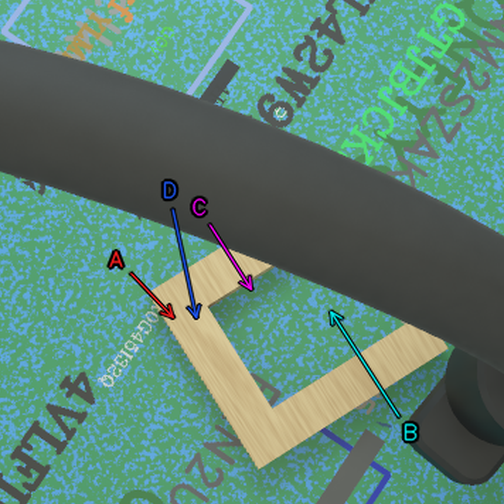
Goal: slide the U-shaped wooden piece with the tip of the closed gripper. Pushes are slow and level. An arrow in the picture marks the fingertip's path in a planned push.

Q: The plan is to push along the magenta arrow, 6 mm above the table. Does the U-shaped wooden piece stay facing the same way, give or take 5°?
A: Yes
